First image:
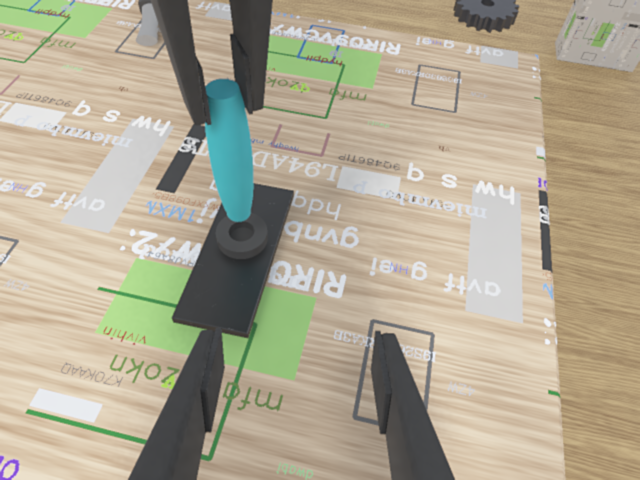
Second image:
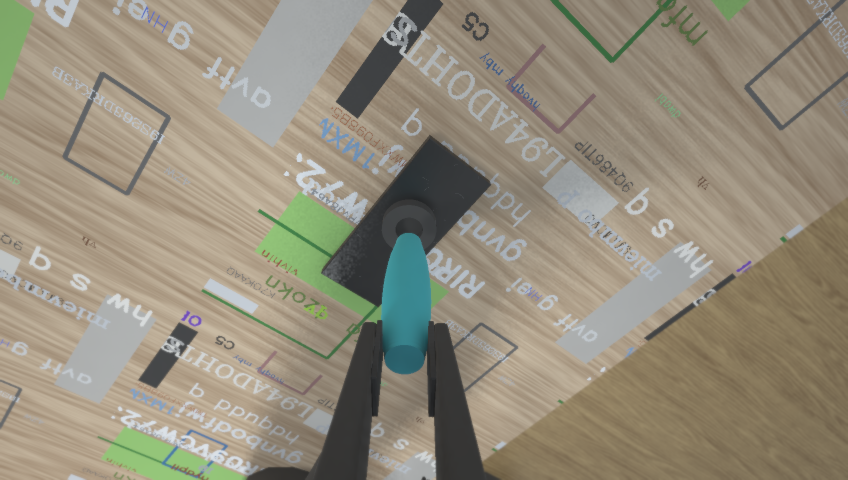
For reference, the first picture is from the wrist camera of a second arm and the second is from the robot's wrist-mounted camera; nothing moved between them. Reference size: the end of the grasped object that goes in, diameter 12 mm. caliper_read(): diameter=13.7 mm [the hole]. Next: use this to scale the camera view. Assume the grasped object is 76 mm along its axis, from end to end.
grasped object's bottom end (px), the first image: (238, 213)
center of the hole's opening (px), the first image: (241, 231)
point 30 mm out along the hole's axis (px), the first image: (236, 193)
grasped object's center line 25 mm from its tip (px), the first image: (234, 179)
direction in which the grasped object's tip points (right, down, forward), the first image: [-0.04, 0.59, 0.80]
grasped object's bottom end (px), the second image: (408, 243)
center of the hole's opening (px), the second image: (409, 229)
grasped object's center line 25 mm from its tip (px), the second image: (407, 273)
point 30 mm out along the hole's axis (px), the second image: (408, 262)
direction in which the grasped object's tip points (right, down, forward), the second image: [-0.01, -0.50, 0.87]
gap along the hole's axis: 14.4 mm
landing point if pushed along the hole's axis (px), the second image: (409, 228)
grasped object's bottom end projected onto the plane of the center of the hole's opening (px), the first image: (241, 230)
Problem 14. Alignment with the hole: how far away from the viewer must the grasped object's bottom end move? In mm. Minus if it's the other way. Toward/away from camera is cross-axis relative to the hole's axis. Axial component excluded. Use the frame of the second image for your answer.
0.6
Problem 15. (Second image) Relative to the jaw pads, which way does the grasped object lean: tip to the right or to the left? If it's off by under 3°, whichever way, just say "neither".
neither
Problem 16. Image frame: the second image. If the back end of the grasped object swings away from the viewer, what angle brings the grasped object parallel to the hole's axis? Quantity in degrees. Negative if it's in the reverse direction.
0
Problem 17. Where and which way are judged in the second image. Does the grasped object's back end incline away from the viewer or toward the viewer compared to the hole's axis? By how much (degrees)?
0°
